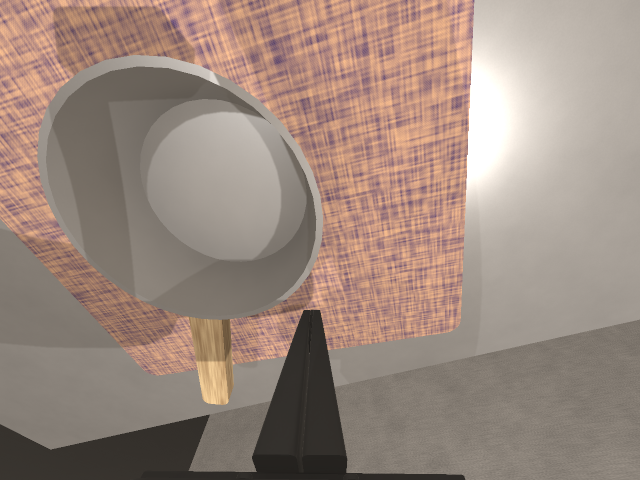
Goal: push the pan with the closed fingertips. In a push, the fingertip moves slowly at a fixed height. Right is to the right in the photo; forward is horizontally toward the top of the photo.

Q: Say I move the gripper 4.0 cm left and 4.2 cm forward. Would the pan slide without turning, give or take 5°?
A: Yes

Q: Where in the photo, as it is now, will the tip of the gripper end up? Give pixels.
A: (244, 263)

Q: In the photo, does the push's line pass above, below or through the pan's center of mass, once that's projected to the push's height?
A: Through it
